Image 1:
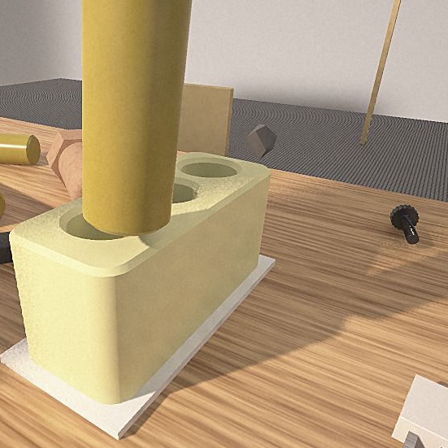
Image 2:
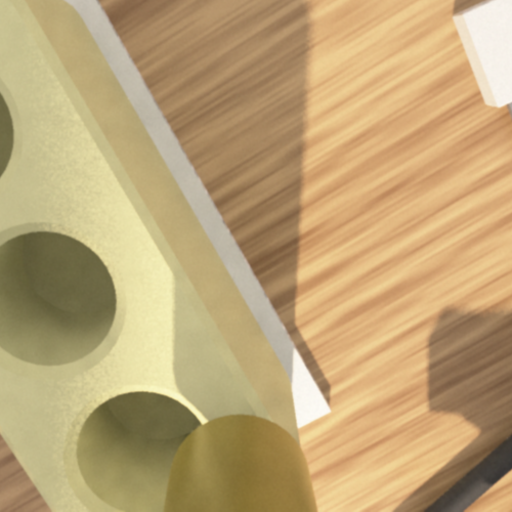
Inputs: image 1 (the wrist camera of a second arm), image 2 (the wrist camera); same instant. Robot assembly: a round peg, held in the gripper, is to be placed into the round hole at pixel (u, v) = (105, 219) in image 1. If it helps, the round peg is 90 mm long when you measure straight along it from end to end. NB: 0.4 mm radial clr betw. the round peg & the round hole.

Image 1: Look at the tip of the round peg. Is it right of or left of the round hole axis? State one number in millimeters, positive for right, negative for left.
6.3
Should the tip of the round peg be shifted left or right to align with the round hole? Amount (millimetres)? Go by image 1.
6.3 mm left
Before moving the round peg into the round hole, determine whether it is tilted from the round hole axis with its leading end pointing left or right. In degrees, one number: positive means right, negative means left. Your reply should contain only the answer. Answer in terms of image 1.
-4
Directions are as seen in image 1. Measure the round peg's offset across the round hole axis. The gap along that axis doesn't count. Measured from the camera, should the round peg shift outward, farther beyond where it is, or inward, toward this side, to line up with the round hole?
Outward
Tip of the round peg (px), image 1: x=126, y=219
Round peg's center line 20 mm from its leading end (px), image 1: x=130, y=147
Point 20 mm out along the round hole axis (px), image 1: x=102, y=157
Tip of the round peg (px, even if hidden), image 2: x=239, y=477
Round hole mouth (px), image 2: x=142, y=459
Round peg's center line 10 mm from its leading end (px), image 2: x=240, y=504
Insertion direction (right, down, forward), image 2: [0.00, -0.21, 0.98]
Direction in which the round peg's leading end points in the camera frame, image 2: [-0.01, -0.15, 0.99]
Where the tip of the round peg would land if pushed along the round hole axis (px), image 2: x=239, y=457
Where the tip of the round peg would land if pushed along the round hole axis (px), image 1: x=127, y=242
